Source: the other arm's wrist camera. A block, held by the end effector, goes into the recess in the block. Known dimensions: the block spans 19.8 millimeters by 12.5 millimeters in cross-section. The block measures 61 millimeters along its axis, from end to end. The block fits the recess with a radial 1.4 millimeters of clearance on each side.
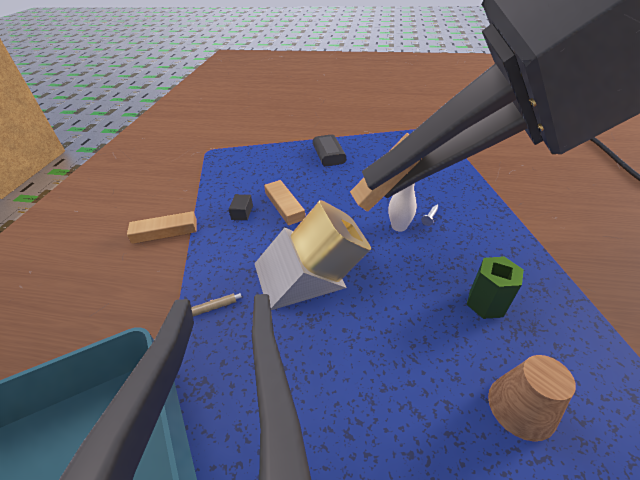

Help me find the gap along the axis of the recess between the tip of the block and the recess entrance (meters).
0.0204 m
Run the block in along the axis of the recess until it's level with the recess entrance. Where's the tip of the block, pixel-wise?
(341, 220)
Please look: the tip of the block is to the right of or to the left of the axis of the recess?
Left
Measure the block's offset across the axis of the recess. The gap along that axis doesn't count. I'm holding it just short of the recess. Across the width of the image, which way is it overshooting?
To the left.
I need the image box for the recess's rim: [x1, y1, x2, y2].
[340, 218, 363, 242]
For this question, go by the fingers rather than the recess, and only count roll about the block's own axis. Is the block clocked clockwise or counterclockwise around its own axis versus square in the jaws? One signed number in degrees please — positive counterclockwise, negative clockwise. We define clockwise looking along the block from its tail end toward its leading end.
-17
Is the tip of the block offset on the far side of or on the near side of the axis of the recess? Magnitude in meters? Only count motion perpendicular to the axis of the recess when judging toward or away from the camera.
Hard to tell from this view: somewhere between 0.0100 m to the near side and 0.0030 m to the far side. I'd look again from closer, or from another side.
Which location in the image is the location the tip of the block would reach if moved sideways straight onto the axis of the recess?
(369, 211)
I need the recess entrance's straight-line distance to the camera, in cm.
28.5 cm
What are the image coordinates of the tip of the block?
(358, 201)
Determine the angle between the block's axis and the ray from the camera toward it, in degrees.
79°
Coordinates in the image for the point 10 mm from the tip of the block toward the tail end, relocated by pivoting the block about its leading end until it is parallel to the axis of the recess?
(367, 192)
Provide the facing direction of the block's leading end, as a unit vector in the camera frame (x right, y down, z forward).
[-0.66, 0.67, 0.34]
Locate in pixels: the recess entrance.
(352, 230)
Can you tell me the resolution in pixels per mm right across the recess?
1.3
